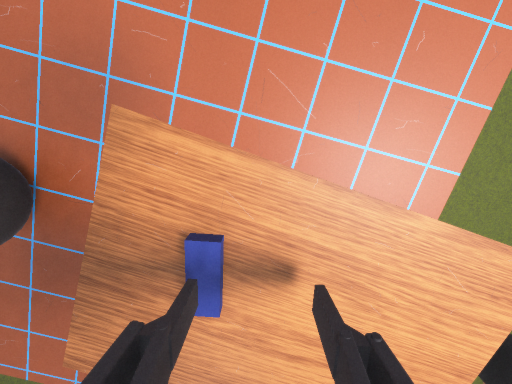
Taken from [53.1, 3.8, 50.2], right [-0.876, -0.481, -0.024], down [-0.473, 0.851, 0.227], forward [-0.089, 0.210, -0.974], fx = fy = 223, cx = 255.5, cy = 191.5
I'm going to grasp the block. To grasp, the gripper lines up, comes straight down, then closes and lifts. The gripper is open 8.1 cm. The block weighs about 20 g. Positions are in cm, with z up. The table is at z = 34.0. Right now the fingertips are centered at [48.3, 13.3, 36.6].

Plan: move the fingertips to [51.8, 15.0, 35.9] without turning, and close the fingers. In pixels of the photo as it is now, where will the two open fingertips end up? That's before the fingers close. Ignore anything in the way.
[147, 284] and [257, 289]

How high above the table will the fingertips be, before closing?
1.9 cm

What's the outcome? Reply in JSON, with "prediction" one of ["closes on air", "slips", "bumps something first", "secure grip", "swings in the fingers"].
{"prediction": "closes on air"}
